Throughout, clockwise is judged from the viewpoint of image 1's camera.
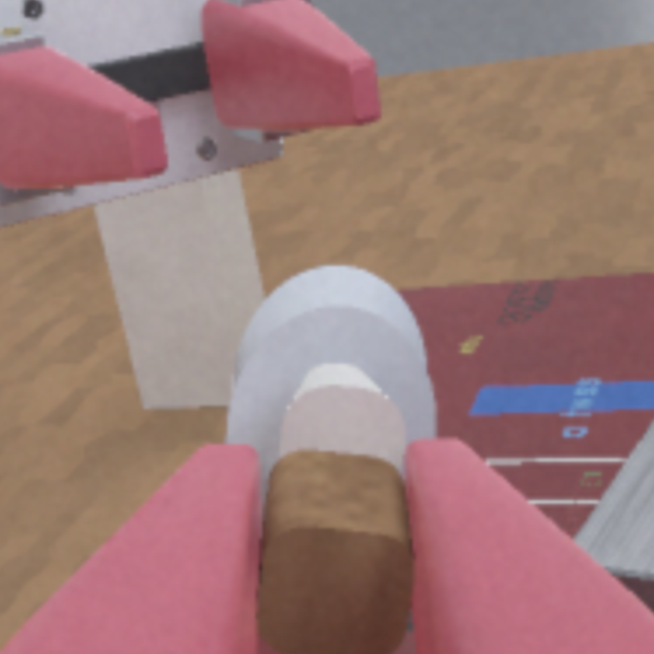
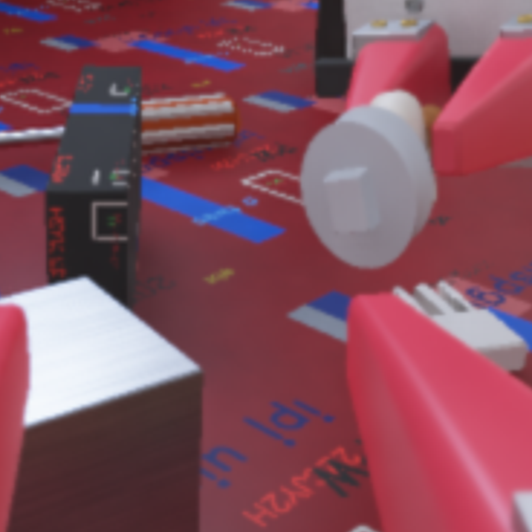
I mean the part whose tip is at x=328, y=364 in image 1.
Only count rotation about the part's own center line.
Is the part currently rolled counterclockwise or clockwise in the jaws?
clockwise
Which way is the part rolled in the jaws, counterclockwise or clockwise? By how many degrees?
clockwise, 8°
